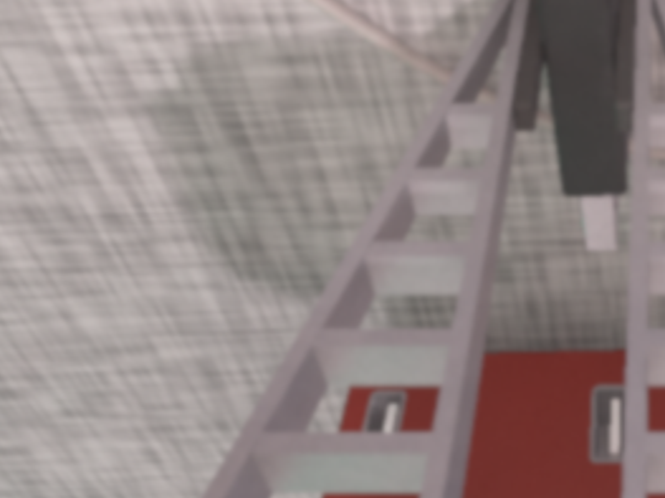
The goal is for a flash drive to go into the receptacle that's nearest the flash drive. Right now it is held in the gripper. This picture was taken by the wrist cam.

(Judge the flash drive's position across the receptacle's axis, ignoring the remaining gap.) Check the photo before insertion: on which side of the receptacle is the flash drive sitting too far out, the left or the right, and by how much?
The right, 1.4 mm
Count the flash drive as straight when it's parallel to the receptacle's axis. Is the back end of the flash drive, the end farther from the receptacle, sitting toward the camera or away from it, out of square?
Away from it
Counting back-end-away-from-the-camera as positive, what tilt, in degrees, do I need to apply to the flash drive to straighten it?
-3 degrees
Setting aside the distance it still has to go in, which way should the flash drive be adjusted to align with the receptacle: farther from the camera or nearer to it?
Nearer
